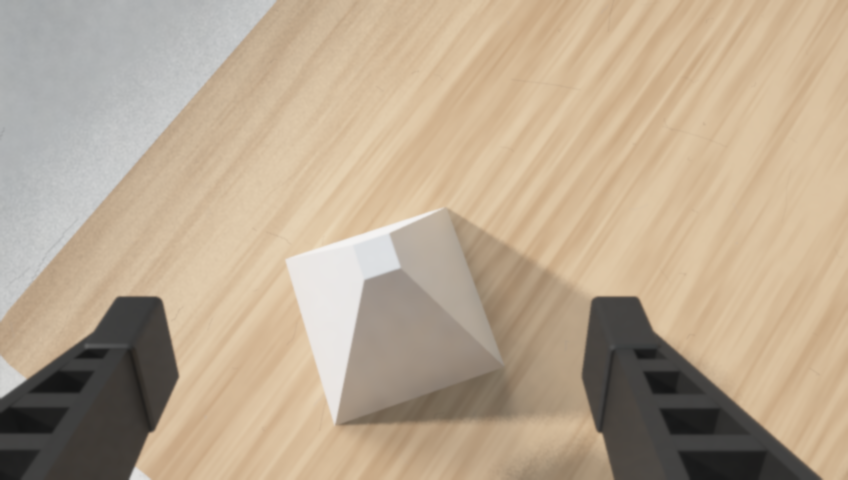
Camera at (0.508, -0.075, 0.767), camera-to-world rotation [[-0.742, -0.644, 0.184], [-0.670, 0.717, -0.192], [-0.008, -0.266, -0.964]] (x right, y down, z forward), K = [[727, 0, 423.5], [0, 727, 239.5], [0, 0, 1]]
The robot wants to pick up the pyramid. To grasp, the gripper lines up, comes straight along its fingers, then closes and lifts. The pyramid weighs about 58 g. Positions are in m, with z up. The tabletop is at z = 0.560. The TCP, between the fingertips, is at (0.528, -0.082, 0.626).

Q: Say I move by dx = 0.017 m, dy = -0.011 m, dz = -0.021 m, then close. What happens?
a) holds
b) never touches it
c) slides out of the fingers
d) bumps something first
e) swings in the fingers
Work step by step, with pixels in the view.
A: Open fingertips: (188, 262) and (538, 262)
Their height above the table: 0.045 m
Way in: clear.
The fingers overlap it by 0.020 m from their tips.
Width at the pads: 0.025 m
Once gripped, the pads press on it about 25° from head-on.
Weight: about 58 g
Center of mass: (389, 299)
The pads can hold that.
Answer: a
